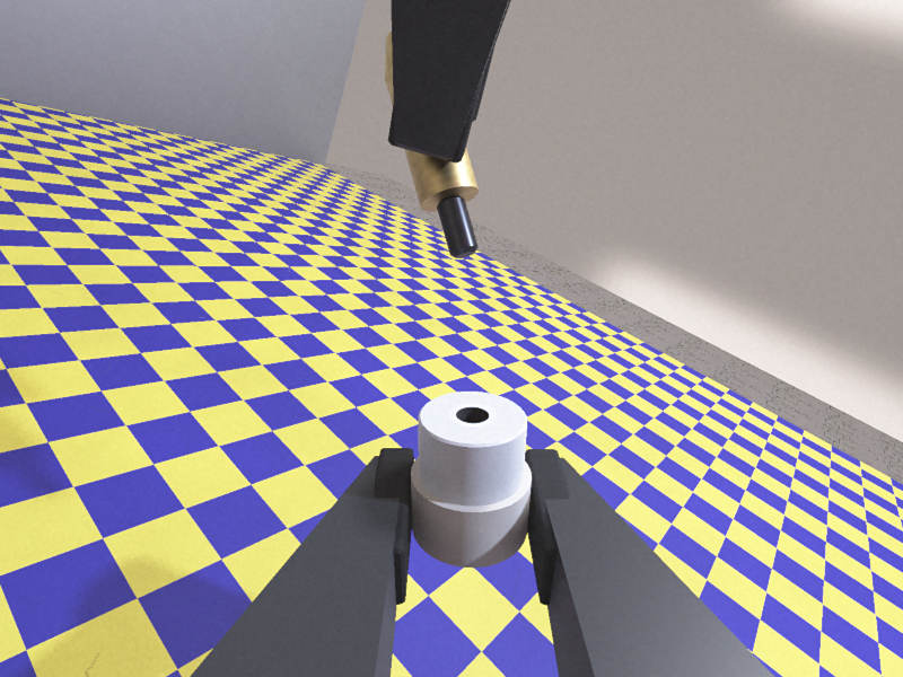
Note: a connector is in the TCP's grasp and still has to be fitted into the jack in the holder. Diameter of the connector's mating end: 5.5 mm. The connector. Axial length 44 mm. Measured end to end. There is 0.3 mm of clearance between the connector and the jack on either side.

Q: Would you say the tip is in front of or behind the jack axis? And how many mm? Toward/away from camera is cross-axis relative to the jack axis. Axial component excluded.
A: 14.3 mm behind
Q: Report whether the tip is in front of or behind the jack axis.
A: behind
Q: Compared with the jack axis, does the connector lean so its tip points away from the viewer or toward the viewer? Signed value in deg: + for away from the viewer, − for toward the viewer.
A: -24
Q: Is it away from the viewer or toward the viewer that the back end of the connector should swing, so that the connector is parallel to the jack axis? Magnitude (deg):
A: 24° toward
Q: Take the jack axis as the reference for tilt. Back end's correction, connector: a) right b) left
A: a
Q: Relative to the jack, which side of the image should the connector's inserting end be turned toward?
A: Left
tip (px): (465, 255)
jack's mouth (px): (472, 415)
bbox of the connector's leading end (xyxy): [455, 251, 475, 258]
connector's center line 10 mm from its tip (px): (450, 204)
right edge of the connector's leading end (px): (475, 252)
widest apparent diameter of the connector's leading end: 21 px
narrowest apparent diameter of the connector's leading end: 4 px
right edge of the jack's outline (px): (489, 415)
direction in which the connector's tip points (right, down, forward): [0.27, 0.96, -0.06]
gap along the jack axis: 25.8 mm
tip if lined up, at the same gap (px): (476, 273)
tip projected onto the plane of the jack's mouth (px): (462, 380)
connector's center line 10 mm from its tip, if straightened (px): (466, 199)
